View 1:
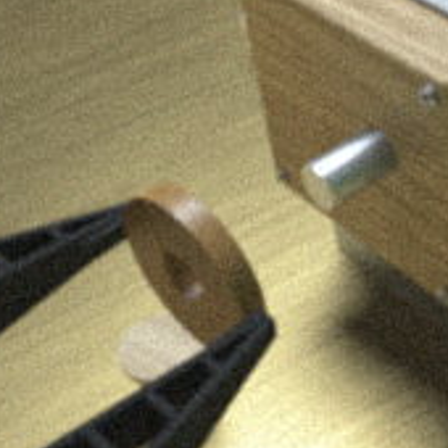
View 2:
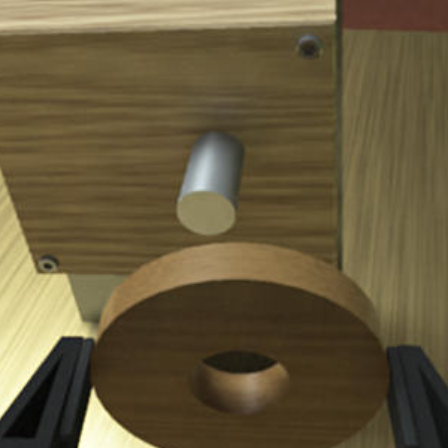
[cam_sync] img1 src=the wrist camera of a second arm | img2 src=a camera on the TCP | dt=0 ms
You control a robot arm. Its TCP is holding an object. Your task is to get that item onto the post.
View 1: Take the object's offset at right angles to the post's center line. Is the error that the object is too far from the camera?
No
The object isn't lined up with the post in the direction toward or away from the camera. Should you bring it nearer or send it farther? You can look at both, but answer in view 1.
Farther
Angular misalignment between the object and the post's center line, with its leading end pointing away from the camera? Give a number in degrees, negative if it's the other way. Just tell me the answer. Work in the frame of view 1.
3.6
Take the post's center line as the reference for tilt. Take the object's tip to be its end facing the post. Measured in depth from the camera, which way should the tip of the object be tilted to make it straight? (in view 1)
Toward the camera
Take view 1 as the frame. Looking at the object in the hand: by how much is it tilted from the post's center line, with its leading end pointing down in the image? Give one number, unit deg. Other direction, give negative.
-3.0
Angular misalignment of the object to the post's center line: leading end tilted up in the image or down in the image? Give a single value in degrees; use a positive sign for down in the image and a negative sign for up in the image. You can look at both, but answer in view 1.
-3.0
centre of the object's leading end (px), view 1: x=206, y=262
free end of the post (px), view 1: x=317, y=188
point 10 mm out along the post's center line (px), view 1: x=285, y=207
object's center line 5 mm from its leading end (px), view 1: x=189, y=274
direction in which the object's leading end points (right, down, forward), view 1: [0.71, -0.53, 0.46]
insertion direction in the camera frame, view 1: [0.77, -0.49, 0.41]
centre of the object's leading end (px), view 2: x=240, y=344
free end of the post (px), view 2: x=206, y=213
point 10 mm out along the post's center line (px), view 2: x=198, y=247
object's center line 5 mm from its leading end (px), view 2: x=239, y=373
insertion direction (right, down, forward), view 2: [0.10, -0.56, 0.82]
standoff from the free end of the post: 40.1 mm
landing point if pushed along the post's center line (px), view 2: x=260, y=176
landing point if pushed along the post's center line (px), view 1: x=343, y=179
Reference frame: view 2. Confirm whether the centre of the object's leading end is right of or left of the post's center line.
right
